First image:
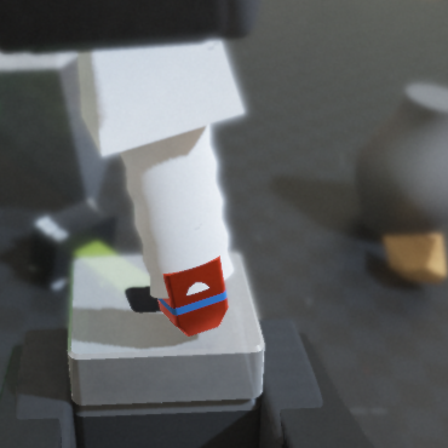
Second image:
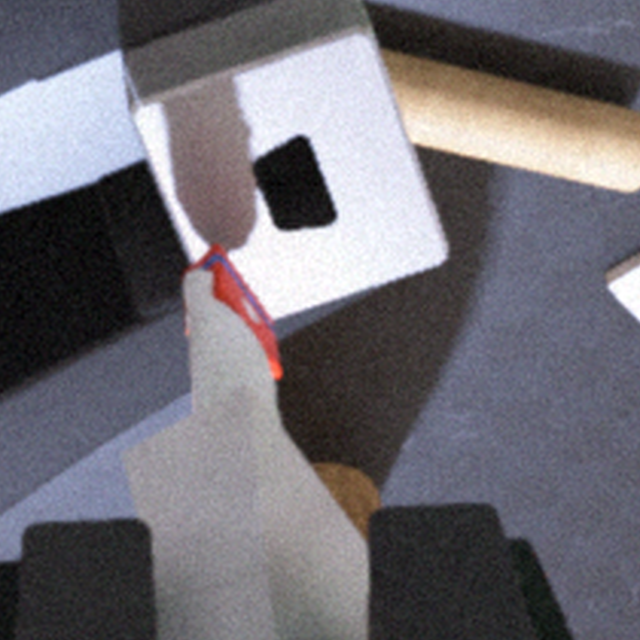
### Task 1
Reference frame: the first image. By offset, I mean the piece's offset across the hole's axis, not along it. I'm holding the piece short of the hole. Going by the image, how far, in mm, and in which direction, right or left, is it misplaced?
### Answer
4 mm, right
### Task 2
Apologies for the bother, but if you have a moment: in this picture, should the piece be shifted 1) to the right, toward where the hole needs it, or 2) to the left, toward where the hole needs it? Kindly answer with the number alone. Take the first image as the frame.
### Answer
2
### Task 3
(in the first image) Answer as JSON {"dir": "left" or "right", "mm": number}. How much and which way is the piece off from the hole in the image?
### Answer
{"dir": "right", "mm": 4}
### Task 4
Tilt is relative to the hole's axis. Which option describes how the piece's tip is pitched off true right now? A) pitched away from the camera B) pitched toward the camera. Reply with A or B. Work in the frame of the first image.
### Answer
A
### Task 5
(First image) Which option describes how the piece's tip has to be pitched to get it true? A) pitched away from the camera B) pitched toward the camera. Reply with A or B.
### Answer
B
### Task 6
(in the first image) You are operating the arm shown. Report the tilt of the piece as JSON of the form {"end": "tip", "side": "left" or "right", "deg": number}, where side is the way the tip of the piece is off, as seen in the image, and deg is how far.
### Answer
{"end": "tip", "side": "right", "deg": 9}
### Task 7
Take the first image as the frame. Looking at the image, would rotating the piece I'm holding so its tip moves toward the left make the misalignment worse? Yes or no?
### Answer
No
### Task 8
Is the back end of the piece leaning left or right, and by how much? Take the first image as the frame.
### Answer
Left, 9°
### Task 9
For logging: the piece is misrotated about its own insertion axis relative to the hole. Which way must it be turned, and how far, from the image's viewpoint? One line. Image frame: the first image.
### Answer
clockwise 13 degrees
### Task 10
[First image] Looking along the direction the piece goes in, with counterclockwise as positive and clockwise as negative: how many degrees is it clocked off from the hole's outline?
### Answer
13°
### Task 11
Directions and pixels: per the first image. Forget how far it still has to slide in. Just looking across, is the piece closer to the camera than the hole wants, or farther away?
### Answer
closer
